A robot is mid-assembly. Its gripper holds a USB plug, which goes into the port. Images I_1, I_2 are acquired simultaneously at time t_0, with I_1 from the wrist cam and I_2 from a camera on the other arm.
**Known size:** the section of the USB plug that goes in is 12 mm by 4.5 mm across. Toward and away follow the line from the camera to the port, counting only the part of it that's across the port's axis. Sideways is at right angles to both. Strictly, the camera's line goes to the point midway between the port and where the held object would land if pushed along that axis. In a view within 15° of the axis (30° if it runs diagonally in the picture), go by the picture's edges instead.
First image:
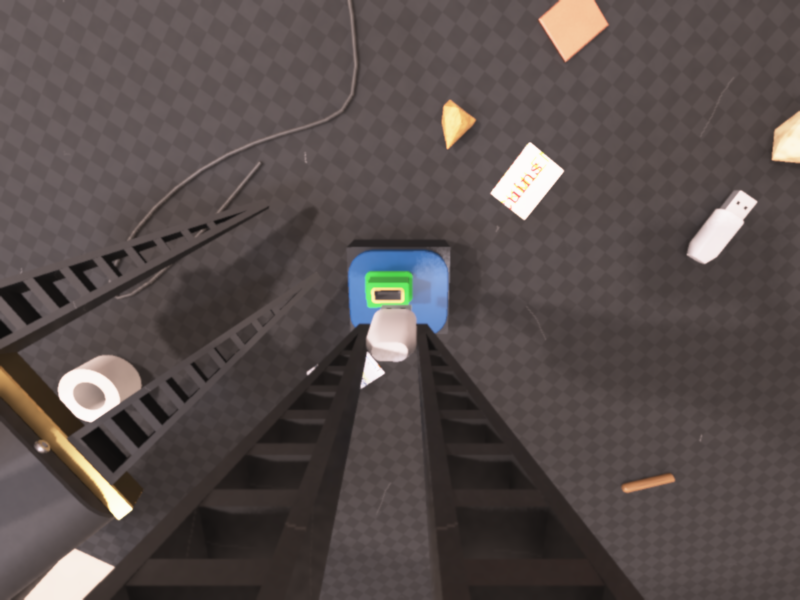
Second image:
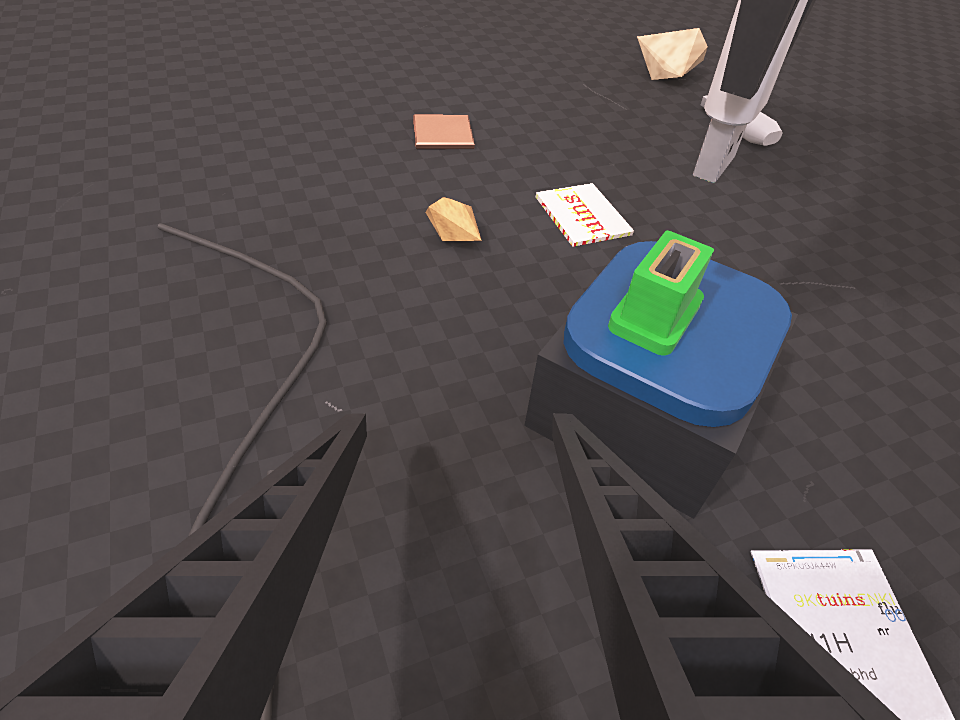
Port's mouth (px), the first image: (387, 295)
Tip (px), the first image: (396, 309)
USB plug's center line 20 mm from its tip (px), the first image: (393, 327)
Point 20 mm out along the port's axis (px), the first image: (385, 309)
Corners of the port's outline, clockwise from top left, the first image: (374, 290), (401, 290), (401, 300), (374, 300)
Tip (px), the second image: (713, 166)
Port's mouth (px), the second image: (675, 260)
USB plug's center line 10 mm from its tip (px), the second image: (731, 117)
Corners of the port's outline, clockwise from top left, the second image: (675, 242), (695, 250), (675, 279), (653, 270)
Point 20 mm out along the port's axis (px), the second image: (705, 176)
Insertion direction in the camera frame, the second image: [-0.06, 0.67, 0.74]
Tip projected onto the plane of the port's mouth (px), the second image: (682, 250)
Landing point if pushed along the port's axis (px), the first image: (397, 295)
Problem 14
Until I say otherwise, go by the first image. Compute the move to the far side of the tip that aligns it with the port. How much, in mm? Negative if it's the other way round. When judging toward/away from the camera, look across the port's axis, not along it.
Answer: +0.6
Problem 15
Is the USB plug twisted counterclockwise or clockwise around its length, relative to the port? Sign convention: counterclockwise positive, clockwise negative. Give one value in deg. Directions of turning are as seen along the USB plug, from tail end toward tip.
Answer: -0.2
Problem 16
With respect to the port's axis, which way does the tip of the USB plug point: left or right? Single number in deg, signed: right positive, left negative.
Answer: +1.8
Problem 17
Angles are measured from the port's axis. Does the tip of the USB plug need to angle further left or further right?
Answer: Further left
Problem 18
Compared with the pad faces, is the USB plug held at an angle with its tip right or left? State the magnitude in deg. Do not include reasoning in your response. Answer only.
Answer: Right, 1.8°
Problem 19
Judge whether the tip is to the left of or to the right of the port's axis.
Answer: Right
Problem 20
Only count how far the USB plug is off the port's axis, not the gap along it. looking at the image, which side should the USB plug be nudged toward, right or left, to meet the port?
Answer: left
